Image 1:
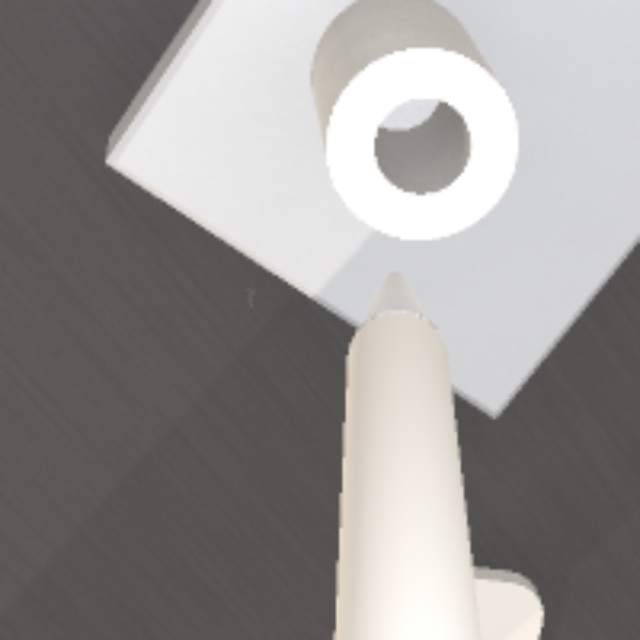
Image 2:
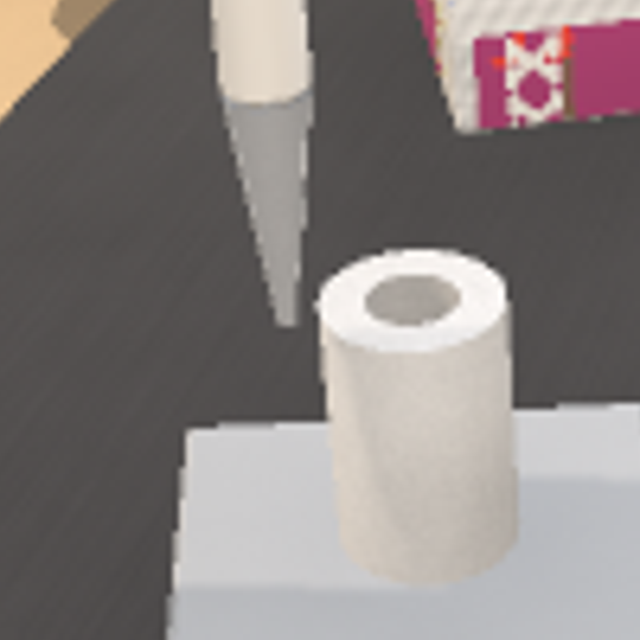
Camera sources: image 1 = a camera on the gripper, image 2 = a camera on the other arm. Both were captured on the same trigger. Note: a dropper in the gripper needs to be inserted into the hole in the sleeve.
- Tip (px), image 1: (394, 279)
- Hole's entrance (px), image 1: (423, 146)
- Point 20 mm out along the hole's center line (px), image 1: (446, 204)
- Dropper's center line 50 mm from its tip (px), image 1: (401, 455)
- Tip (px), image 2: (287, 323)
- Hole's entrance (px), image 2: (411, 299)
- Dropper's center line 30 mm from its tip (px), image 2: (262, 53)
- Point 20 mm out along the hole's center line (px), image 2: (399, 133)
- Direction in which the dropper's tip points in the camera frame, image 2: [0.09, 0.95, 0.29]
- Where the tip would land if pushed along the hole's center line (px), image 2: (289, 336)
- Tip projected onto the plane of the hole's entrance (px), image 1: (393, 274)
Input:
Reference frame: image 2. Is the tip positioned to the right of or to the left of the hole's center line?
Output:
Left
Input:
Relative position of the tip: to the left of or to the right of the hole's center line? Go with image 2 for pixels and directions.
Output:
Left
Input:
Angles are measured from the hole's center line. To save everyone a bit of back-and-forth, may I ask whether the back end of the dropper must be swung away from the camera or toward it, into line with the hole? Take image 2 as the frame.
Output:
Toward
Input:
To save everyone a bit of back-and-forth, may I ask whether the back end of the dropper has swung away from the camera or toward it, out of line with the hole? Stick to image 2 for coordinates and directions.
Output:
Away
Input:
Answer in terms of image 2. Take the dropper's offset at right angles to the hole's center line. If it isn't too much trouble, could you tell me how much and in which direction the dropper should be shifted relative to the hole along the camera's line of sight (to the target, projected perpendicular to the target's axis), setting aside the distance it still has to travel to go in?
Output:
5.2 mm away from the camera
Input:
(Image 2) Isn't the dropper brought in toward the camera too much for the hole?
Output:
Yes
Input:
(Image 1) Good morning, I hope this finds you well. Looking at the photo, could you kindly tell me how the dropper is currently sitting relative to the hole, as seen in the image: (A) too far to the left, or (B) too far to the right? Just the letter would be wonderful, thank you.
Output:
A
